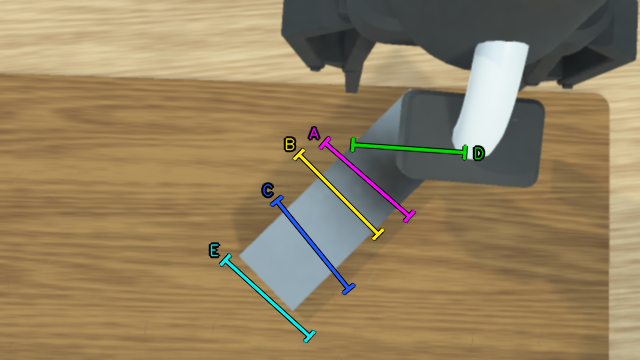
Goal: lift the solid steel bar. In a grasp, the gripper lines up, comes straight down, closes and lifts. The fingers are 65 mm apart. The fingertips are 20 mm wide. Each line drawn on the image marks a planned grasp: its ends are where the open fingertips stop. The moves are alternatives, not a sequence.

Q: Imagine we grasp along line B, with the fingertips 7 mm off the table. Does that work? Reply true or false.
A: true

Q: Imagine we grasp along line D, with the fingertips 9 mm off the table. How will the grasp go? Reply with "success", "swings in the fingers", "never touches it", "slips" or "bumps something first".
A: bumps something first

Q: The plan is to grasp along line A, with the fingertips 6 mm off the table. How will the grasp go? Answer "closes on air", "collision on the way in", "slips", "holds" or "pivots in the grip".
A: holds
